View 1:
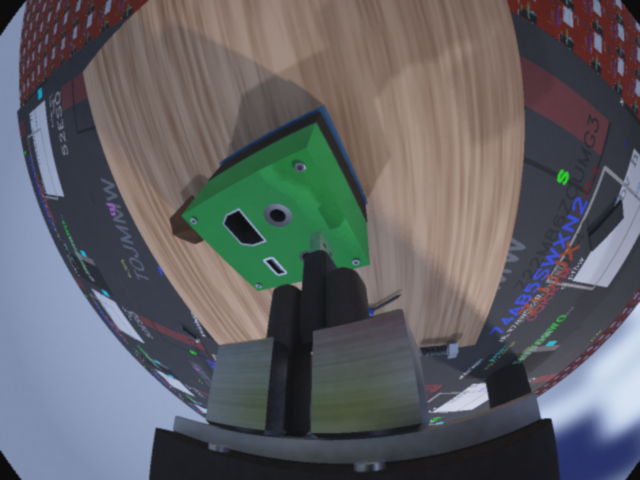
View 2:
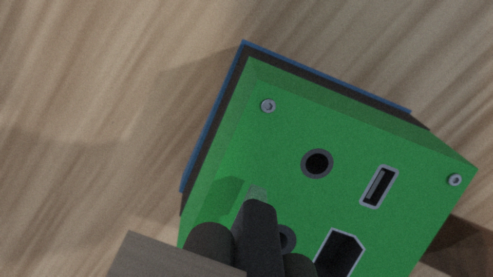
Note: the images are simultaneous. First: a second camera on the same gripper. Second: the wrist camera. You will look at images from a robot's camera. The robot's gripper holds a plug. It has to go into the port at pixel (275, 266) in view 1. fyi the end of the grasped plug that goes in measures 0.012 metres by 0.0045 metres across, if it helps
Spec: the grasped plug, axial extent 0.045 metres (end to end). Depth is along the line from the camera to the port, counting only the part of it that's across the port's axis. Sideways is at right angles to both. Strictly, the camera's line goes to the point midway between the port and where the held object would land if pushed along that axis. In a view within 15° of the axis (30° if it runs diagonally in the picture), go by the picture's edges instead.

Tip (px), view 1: (322, 241)
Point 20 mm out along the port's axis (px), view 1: (267, 298)
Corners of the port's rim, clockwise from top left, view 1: (265, 260), (272, 258), (285, 272), (278, 274)
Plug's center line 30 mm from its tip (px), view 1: (322, 306)
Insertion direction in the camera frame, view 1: [0.08, -0.70, 0.71]
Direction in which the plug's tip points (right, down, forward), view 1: [0.00, -0.69, 0.72]
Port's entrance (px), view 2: (378, 187)
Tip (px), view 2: (250, 204)
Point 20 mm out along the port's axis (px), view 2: (405, 223)
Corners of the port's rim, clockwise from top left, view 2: (381, 166), (395, 172), (375, 206), (361, 201)
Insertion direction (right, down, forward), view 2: [-0.06, -0.36, 0.93]
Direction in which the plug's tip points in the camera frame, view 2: [0.00, -0.32, 0.95]
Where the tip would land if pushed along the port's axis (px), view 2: (247, 189)
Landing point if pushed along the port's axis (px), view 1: (324, 227)
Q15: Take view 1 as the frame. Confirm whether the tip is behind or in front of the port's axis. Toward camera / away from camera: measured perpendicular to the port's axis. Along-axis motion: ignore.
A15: In front
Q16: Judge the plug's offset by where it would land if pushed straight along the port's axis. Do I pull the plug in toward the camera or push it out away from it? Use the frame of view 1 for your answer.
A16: Push it out away from the camera, 34.0 mm.
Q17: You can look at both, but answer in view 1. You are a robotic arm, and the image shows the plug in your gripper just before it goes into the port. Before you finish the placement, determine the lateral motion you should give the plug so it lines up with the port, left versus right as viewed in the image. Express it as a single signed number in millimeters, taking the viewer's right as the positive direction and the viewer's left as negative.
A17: -18.7 mm
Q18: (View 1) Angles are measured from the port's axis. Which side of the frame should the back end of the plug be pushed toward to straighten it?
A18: Left
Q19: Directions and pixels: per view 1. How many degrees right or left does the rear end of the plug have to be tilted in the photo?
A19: 4° left.
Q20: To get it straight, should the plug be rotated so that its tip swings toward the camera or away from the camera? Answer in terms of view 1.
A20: Toward the camera
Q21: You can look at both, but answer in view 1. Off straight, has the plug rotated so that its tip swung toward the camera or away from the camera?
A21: Away from the camera
